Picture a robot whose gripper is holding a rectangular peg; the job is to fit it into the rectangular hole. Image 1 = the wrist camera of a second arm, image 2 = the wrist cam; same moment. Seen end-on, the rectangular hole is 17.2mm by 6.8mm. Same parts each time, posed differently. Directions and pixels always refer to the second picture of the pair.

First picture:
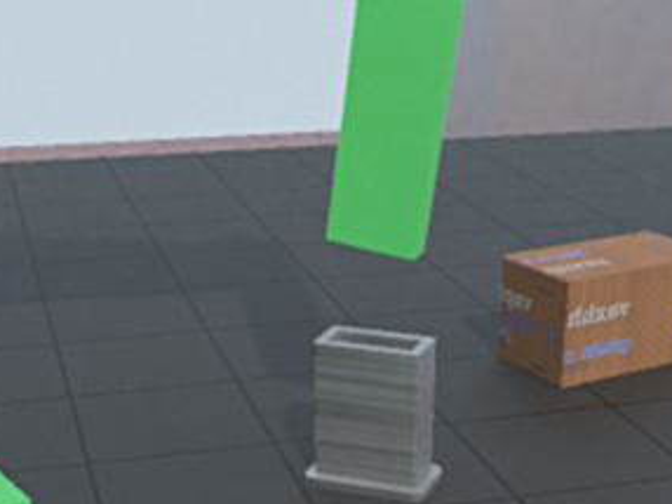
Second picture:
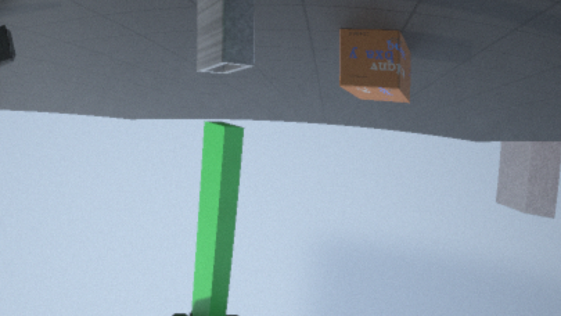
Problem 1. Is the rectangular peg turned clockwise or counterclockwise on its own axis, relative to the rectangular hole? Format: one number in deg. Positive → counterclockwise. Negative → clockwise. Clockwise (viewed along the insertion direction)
1
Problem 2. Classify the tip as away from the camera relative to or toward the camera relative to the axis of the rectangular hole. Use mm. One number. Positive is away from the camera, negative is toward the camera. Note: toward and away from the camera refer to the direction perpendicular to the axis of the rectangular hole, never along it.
-0.1
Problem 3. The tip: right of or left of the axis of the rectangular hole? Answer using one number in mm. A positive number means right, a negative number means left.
0.0

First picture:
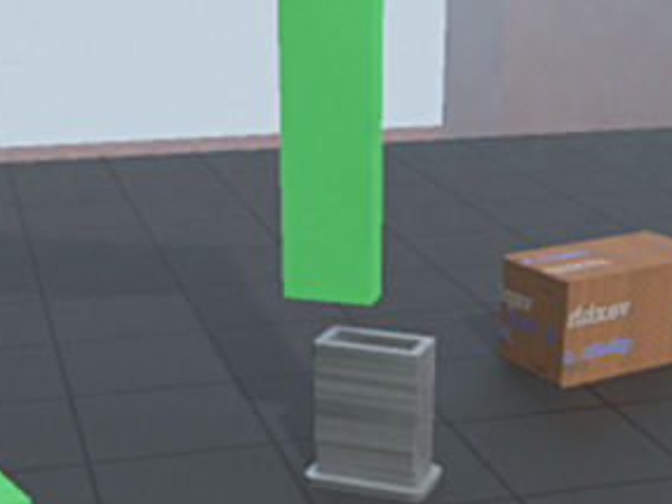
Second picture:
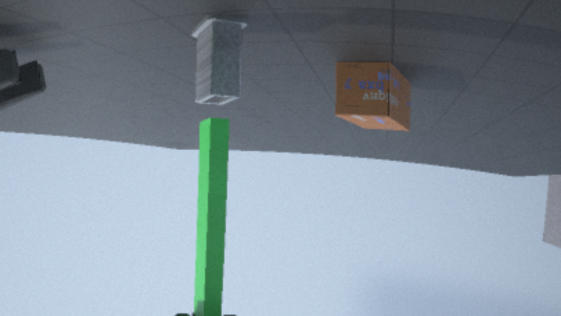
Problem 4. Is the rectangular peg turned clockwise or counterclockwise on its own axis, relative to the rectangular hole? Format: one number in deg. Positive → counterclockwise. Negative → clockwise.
3
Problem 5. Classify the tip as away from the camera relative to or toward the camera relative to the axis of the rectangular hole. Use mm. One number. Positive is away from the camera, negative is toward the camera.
-8.1
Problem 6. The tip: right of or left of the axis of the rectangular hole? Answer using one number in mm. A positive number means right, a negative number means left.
-0.9

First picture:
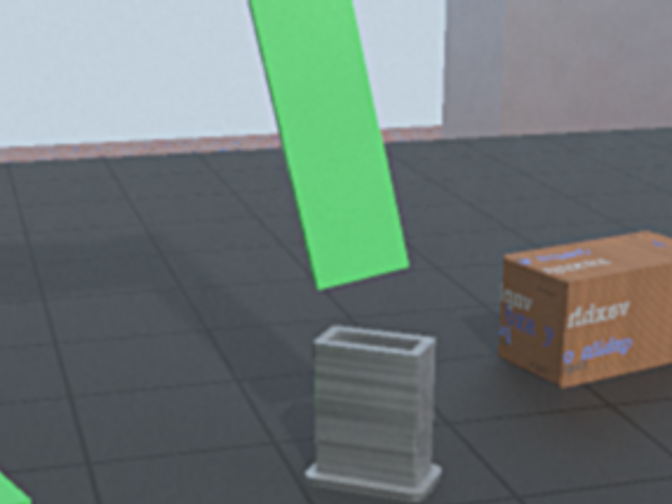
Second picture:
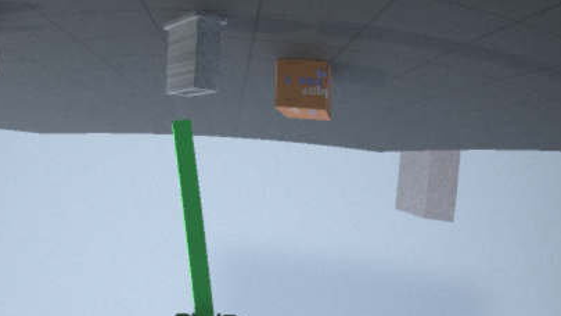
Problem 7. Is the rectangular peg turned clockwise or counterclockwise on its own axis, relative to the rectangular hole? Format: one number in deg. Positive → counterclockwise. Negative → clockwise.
30
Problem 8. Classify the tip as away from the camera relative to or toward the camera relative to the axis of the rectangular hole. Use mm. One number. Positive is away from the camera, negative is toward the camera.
-3.5
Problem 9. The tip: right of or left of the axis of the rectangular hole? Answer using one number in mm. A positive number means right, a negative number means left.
-3.3

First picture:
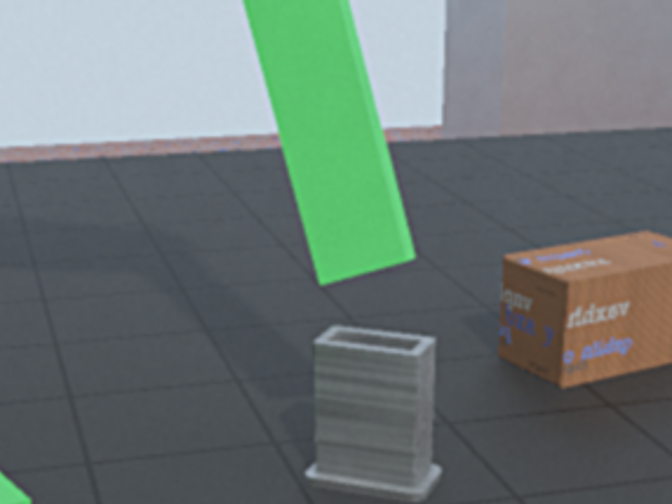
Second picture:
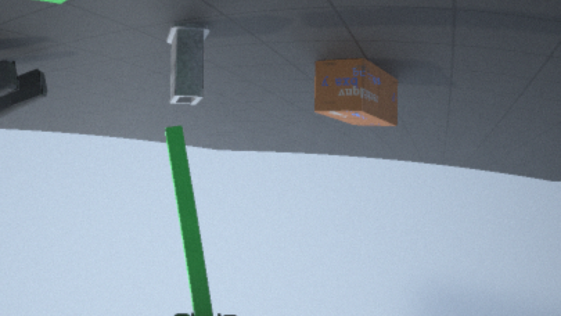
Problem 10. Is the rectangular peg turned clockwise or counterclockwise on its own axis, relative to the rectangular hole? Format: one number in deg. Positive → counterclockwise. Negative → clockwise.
6
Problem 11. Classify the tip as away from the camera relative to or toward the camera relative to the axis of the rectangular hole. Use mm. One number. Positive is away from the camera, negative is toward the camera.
-0.4
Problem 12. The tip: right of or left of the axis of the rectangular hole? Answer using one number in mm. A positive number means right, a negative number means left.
-4.3

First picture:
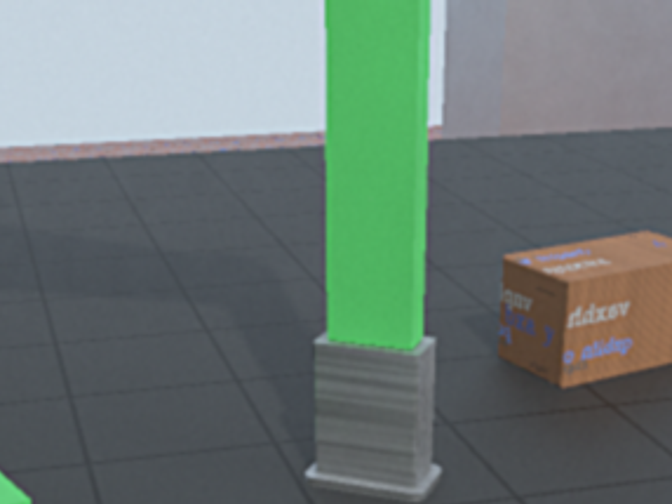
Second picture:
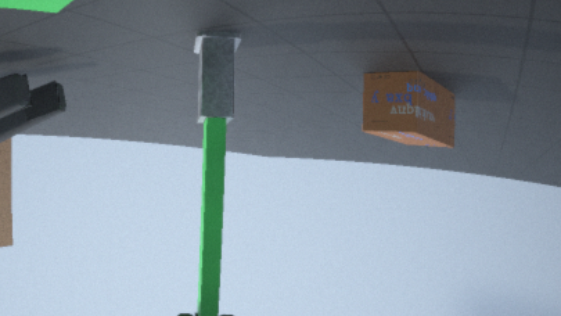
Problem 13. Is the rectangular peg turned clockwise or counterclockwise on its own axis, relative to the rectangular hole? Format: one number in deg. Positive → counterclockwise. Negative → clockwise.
0
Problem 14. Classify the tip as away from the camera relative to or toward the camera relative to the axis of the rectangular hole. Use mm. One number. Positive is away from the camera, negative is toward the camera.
0.0
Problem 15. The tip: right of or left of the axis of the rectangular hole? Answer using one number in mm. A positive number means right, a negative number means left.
0.0
